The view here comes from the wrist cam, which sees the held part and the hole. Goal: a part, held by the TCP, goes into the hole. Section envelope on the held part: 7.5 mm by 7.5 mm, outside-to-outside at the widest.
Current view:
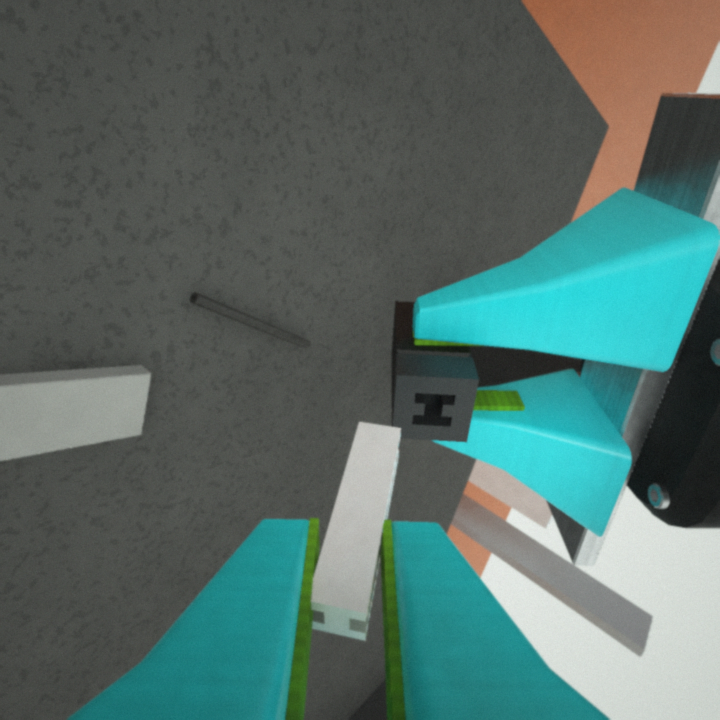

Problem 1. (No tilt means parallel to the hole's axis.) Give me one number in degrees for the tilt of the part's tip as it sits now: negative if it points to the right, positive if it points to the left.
-9°
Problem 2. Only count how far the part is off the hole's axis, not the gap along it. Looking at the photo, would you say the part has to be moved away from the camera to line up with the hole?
Yes
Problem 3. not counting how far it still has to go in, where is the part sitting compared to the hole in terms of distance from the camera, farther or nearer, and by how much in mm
nearer, 1.3 mm
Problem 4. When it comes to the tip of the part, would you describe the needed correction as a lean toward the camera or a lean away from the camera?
Away
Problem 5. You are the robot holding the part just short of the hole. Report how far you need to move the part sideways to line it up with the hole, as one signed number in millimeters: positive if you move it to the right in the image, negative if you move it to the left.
+10.5 mm
